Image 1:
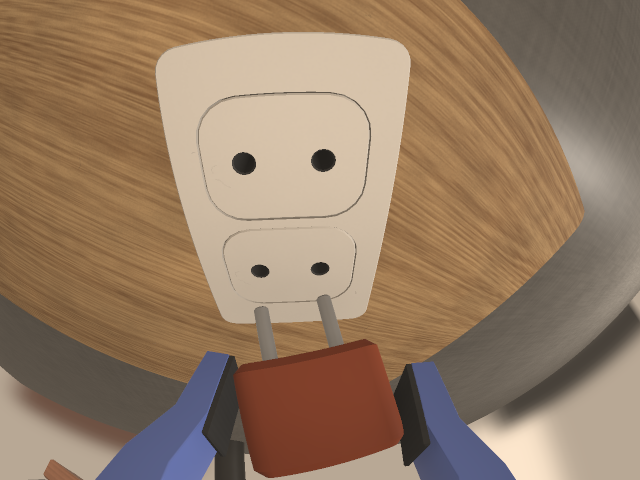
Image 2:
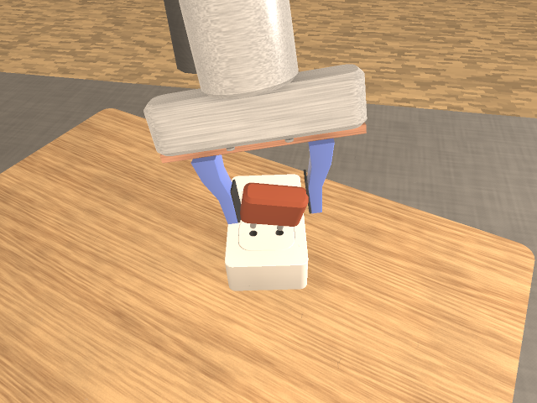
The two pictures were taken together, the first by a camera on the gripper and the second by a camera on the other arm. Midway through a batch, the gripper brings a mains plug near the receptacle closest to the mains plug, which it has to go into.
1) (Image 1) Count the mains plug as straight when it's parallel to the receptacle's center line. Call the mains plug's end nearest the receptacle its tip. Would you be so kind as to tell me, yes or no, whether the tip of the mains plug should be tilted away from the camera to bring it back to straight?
Yes

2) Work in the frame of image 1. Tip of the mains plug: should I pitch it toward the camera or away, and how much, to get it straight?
Away, 17°

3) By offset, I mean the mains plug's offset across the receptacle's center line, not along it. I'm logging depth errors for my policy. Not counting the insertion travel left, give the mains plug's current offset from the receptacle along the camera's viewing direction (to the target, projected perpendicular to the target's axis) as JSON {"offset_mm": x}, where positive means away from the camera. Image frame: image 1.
{"offset_mm": 3.7}

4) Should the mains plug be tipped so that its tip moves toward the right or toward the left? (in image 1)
Its tip should move toward the right.

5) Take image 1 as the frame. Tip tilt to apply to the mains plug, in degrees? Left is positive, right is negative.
-10°

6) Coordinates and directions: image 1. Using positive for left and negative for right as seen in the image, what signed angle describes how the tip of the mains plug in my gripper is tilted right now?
10°
